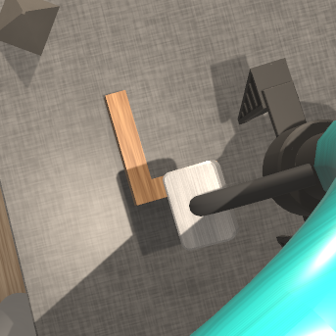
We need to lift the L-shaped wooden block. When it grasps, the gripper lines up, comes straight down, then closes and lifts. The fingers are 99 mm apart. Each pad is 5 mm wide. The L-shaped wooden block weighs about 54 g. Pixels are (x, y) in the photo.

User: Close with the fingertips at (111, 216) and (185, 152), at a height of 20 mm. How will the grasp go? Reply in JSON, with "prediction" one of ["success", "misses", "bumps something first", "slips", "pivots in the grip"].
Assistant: {"prediction": "success"}
